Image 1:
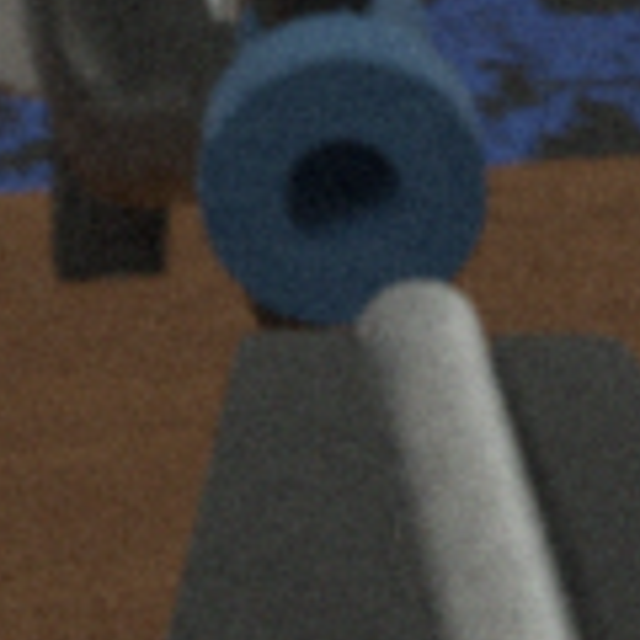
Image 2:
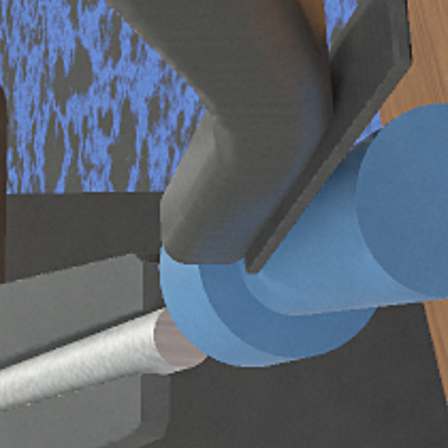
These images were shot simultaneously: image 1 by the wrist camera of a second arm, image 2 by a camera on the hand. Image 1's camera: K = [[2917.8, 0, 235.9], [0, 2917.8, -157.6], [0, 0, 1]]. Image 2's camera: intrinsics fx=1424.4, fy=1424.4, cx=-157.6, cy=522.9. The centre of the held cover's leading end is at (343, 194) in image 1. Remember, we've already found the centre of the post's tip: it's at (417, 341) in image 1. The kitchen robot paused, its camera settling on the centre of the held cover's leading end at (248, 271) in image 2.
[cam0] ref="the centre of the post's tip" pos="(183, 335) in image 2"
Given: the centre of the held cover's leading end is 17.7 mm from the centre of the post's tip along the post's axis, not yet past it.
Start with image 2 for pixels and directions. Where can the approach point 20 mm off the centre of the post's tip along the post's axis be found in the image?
(289, 300)

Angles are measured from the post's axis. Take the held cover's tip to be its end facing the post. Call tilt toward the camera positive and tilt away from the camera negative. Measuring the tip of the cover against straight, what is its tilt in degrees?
-4°

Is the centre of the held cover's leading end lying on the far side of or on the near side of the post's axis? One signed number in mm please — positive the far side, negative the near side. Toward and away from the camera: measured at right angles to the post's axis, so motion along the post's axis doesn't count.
-1

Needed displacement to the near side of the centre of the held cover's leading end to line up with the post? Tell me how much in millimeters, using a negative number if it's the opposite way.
-1

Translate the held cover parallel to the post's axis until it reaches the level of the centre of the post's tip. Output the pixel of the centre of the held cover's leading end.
(159, 305)

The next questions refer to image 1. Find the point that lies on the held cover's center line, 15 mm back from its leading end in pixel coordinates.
(338, 112)

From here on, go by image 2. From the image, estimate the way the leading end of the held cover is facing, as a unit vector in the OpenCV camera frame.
[-0.17, -0.01, 0.99]

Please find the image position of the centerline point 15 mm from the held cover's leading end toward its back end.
(335, 240)

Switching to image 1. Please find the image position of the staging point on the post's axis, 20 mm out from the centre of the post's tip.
(388, 227)

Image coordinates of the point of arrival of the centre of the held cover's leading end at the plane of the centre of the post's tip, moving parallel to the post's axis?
(364, 292)

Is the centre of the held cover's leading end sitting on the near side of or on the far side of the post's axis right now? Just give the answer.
near side
